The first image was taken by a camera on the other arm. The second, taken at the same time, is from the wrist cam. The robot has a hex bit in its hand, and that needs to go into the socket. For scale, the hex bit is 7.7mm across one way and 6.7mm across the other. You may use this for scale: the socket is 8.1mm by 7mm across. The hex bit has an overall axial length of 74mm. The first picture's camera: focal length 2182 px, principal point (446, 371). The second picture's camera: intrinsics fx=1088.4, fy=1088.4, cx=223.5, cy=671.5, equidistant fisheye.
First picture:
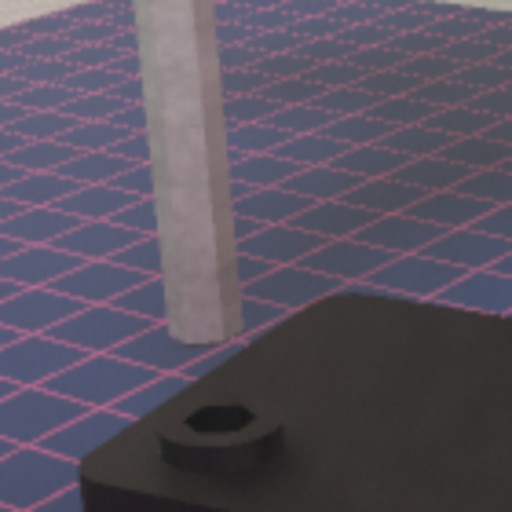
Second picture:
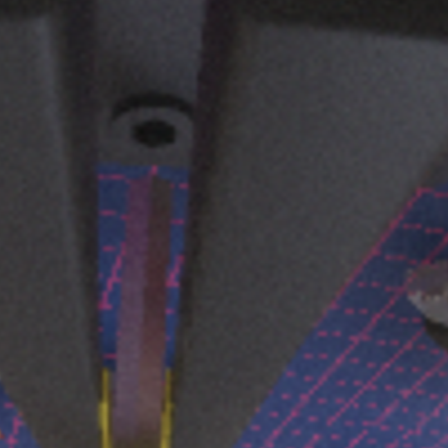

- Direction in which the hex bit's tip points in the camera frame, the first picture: [0.05, 0.93, 0.37]
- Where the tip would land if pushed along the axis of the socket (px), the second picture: (152, 137)
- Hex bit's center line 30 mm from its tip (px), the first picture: (178, 52)
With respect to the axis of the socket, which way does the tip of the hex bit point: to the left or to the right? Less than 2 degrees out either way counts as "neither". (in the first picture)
neither
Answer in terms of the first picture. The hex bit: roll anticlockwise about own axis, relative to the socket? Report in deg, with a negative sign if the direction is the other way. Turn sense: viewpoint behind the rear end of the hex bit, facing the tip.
2.2
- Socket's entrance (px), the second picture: (153, 133)
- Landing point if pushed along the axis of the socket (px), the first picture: (214, 422)
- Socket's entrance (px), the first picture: (220, 419)
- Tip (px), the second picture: (151, 186)
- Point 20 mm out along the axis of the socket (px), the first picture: (204, 242)
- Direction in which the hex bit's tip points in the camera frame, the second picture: [0.02, -0.98, 0.20]
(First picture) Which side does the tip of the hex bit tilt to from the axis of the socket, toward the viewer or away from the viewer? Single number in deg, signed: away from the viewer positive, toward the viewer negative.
-2.2
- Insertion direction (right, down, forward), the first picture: [0.04, 0.92, 0.40]
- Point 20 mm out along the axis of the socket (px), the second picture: (150, 236)
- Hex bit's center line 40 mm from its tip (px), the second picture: (137, 417)
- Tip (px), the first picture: (206, 336)
